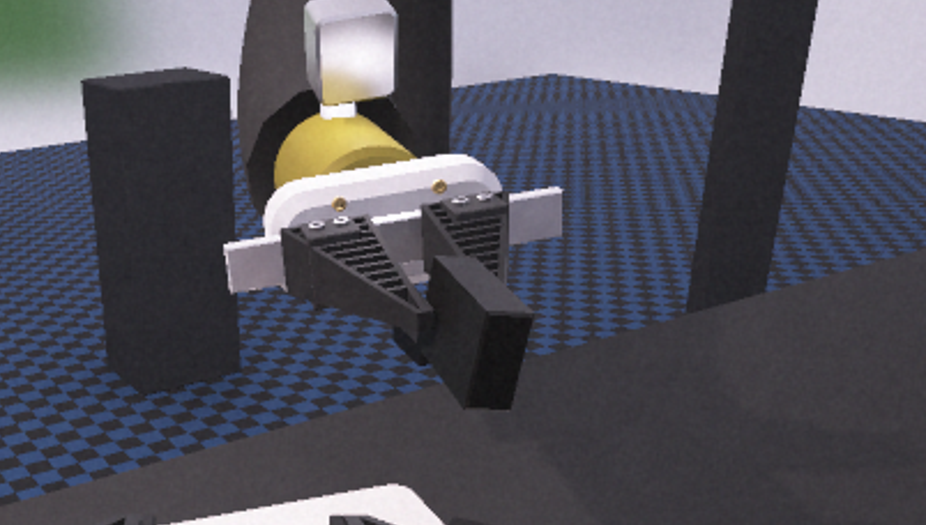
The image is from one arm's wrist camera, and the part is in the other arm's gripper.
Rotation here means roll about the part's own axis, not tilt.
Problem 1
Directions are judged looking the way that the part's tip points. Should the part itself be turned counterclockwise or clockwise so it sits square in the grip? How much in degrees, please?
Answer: 14 degrees clockwise
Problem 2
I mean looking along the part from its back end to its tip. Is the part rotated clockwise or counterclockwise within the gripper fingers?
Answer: Counterclockwise
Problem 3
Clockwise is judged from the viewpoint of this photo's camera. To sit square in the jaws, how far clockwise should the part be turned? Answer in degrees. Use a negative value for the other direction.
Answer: -14
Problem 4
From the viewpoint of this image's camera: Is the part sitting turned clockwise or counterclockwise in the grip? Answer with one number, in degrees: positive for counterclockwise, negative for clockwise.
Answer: -14
